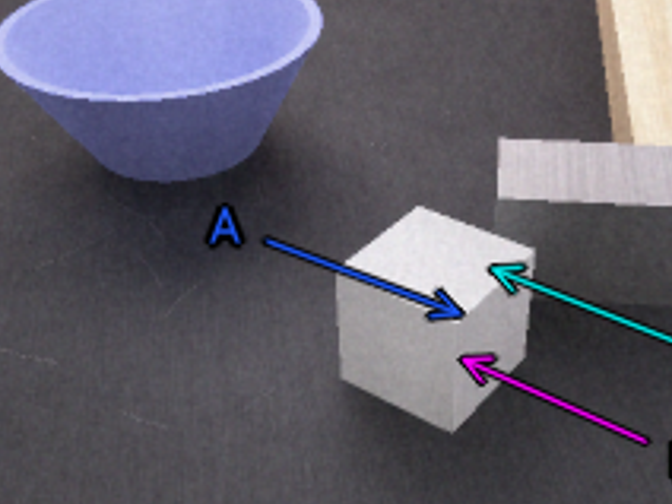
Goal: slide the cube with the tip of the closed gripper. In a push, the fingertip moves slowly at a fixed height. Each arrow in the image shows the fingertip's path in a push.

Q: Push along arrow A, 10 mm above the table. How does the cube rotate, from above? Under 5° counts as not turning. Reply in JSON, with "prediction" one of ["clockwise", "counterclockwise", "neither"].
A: {"prediction": "clockwise"}
